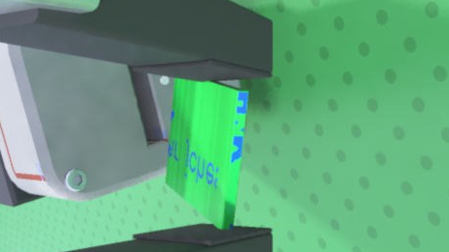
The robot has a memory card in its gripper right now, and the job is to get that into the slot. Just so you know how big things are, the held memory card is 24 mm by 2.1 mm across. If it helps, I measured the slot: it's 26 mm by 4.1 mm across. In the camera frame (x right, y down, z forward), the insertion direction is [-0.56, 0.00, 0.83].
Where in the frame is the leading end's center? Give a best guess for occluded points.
(174, 127)
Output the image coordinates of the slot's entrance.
(143, 85)
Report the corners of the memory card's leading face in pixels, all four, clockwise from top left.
(175, 70), (184, 70), (174, 182), (164, 182)
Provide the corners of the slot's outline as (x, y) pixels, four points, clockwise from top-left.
(119, 28), (136, 25), (165, 140), (149, 145)
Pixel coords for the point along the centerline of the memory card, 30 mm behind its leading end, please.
(230, 160)
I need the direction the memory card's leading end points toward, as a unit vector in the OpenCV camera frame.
[-0.39, -0.22, 0.90]
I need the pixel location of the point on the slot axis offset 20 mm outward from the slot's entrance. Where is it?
(190, 76)
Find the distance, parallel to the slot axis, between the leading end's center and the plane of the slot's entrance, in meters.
0.0087 m
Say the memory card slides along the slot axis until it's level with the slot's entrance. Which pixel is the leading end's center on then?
(155, 128)
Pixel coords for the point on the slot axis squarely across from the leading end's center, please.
(162, 82)
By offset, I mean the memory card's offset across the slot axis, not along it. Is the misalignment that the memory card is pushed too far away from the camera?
Yes
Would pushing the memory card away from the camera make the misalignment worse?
Yes
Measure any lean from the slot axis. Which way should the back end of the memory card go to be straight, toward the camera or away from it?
Away from the camera, by 13°.
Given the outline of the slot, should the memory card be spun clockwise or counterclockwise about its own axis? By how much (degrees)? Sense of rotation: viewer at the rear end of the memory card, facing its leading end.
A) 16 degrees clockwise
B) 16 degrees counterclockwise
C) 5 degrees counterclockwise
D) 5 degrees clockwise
B
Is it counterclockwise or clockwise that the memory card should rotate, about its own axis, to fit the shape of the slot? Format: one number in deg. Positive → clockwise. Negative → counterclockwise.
-16
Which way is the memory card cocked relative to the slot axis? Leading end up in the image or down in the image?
up
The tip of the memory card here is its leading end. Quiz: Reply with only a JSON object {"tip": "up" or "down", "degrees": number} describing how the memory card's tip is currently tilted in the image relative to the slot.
{"tip": "up", "degrees": 11}
